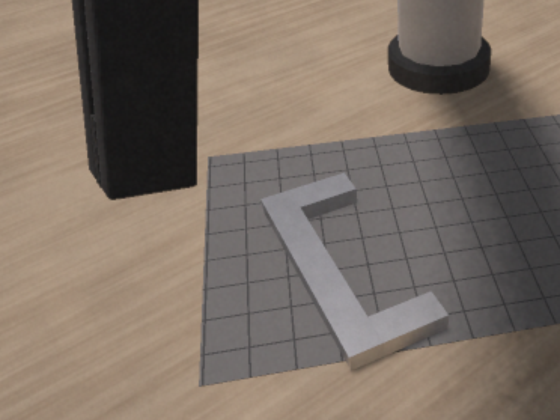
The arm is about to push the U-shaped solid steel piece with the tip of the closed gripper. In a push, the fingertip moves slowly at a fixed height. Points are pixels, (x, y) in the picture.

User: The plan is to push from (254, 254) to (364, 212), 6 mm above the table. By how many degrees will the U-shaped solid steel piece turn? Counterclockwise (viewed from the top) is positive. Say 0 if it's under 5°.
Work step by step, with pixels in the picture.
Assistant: In the picture, it goes mostly right.
The center of mass is at (333, 264).
The push's line passes above the center of mass.
Pushing right, above the center of mass, turns it clockwise.
Answer: -40
